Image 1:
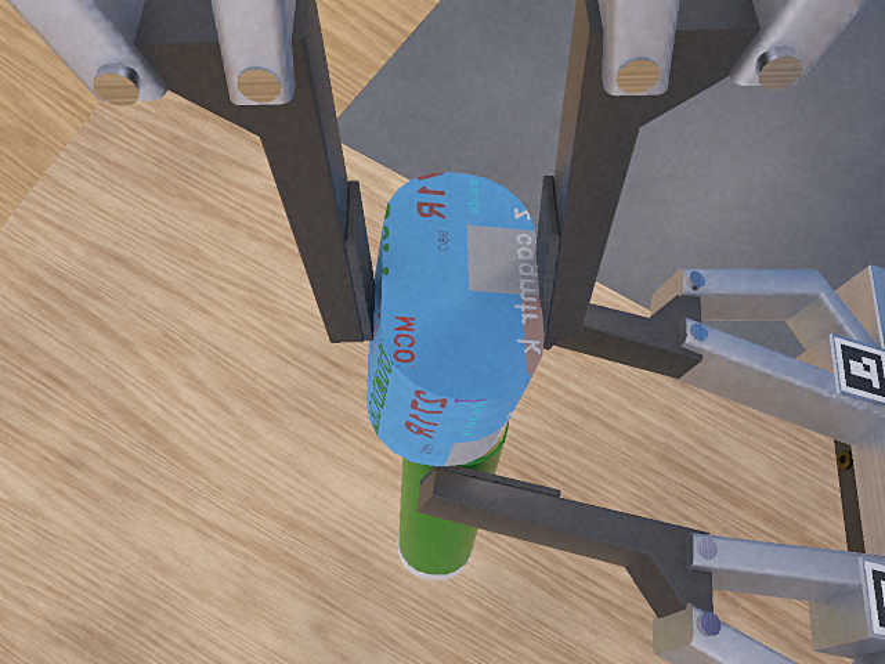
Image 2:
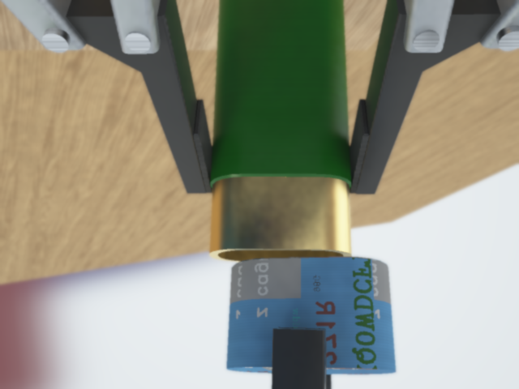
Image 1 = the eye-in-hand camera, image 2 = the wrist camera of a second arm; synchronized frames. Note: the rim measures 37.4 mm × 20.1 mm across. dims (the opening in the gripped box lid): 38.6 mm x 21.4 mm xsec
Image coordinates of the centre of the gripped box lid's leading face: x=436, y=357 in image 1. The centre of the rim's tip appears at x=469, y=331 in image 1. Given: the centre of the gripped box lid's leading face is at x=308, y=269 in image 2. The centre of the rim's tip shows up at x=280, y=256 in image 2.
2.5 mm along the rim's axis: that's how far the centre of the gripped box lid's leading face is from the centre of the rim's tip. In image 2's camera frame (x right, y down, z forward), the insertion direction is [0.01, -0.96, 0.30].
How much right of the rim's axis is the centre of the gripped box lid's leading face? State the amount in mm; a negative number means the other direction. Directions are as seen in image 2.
+8
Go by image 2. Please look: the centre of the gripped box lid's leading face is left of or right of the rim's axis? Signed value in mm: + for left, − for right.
-8
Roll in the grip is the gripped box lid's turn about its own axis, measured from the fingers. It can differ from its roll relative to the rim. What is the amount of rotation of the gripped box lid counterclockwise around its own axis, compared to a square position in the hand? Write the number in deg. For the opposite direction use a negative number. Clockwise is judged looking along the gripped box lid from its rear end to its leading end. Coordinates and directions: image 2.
0
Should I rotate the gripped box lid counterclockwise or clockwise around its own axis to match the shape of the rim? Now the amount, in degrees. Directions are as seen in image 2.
clockwise, 8 degrees
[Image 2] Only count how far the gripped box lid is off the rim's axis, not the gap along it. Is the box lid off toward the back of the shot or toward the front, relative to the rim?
Toward the back
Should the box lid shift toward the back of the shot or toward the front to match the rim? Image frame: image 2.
Toward the front
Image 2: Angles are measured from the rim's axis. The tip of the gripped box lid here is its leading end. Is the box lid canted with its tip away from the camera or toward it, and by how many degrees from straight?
Tip away from the camera, 6°
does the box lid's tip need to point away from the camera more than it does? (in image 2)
no
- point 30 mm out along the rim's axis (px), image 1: x=485, y=235
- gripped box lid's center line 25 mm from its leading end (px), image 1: x=460, y=281
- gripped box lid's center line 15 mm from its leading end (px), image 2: x=309, y=325
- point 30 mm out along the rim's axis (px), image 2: x=280, y=377
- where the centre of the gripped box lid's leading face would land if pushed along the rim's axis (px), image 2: x=308, y=260
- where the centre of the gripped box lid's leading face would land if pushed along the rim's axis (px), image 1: x=436, y=363
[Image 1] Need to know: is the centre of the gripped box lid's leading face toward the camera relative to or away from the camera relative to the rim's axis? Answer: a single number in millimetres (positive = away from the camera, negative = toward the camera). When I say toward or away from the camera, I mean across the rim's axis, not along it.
-8
